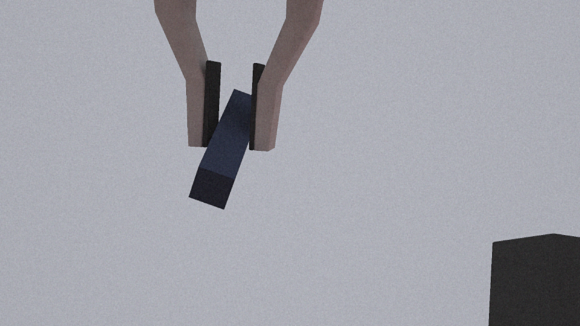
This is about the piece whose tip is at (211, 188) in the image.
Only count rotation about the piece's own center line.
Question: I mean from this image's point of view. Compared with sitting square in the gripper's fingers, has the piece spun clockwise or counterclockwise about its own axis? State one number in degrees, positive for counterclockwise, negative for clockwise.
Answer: -18
